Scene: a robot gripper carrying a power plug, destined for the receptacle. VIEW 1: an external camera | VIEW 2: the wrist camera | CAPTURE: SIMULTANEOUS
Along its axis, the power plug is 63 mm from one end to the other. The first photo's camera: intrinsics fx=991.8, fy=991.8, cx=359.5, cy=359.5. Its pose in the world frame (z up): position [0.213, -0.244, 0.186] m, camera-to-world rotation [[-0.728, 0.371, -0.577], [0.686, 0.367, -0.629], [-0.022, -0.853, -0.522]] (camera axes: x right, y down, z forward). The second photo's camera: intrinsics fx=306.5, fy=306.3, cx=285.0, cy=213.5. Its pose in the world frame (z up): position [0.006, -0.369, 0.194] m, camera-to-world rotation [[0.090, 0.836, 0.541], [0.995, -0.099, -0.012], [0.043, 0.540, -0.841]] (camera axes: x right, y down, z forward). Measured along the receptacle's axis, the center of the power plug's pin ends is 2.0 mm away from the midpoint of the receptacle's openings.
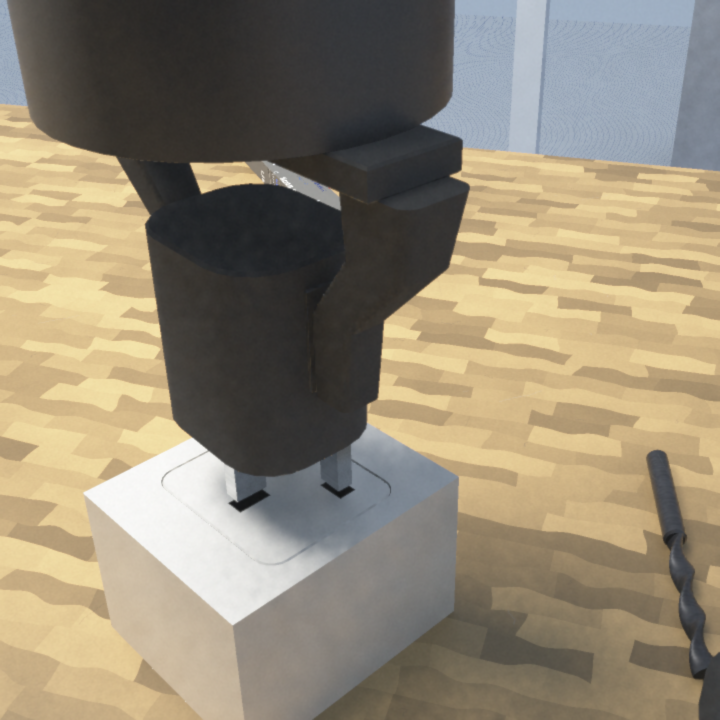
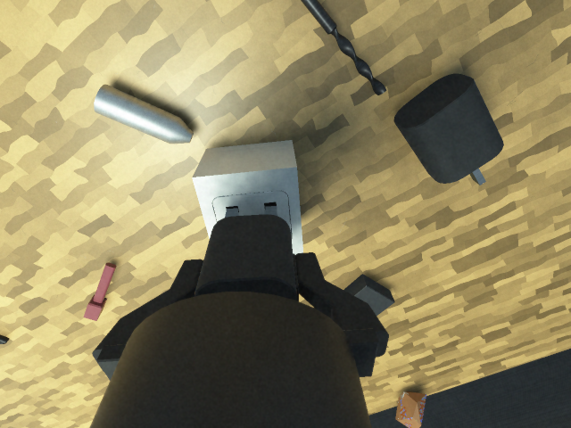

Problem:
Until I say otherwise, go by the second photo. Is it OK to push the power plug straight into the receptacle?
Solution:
No. Twist the power plug 3° counterclockwise, as seen from its rear end. Then push it straight in.

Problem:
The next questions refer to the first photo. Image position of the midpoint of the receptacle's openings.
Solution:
(275, 484)

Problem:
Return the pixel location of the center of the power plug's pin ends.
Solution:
(274, 477)

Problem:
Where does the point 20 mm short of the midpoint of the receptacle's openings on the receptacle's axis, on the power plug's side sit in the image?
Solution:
(269, 412)

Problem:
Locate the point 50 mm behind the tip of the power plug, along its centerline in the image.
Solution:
(257, 282)

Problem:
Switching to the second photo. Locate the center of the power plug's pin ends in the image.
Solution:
(253, 223)

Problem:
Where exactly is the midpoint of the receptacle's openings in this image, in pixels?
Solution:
(253, 221)

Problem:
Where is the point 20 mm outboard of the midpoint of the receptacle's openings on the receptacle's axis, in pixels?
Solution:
(252, 242)

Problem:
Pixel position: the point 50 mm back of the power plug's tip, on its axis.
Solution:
(248, 286)

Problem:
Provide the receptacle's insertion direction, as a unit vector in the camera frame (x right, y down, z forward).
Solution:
[-0.04, -0.54, 0.84]

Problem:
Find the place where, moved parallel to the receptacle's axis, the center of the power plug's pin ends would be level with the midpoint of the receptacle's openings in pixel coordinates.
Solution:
(253, 221)

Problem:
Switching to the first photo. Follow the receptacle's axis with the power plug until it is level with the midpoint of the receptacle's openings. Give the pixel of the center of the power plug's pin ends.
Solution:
(274, 484)

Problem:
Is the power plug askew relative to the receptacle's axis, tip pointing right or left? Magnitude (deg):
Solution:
0°
